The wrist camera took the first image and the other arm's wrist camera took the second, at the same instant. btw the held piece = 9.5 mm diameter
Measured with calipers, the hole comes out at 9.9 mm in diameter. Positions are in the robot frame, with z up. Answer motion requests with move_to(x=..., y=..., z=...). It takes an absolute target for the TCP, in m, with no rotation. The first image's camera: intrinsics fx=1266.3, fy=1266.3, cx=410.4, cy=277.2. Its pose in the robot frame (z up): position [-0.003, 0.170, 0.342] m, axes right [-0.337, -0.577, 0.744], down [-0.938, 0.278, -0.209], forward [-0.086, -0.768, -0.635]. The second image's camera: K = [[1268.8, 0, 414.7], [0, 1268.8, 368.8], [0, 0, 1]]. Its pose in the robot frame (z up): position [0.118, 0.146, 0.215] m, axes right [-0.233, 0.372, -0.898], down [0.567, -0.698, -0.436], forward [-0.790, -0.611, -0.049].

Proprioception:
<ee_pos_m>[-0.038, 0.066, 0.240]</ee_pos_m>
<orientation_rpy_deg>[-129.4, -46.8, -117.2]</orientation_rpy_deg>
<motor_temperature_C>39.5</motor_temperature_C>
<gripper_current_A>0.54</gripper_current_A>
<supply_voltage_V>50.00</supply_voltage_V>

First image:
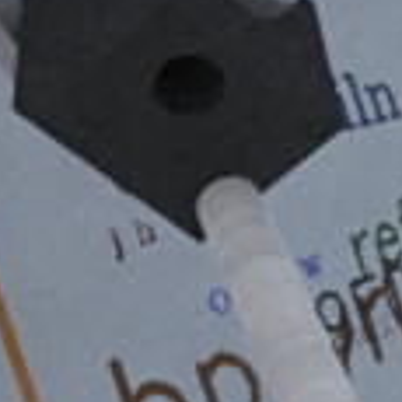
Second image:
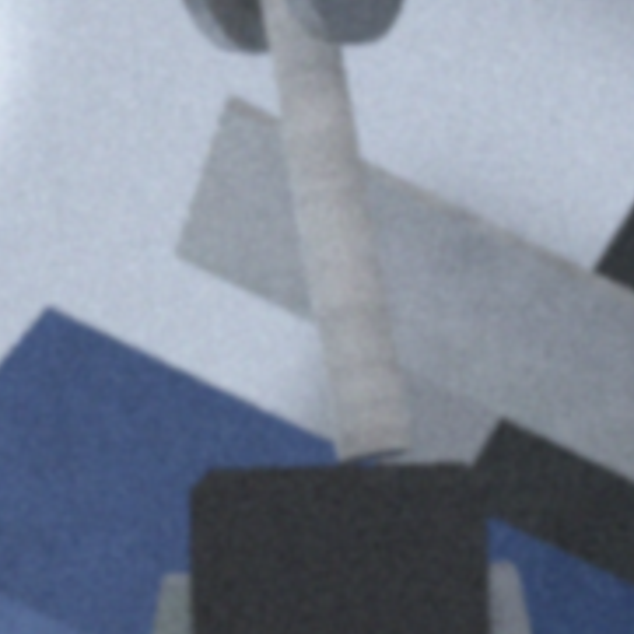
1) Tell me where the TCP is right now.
[-0.038, 0.066, 0.240]
